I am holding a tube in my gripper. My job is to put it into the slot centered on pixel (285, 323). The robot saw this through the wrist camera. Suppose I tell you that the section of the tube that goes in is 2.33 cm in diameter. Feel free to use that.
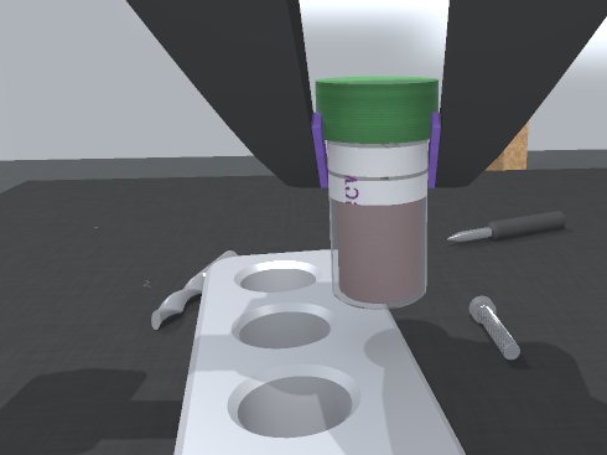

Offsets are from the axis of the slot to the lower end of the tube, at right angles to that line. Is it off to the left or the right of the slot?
right

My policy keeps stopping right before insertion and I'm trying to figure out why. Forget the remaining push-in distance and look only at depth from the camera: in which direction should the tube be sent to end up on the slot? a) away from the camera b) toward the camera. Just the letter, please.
a

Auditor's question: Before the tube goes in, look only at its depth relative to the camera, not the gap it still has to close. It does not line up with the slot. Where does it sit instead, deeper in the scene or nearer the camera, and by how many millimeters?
Nearer the camera, 10.5 mm

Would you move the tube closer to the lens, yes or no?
No
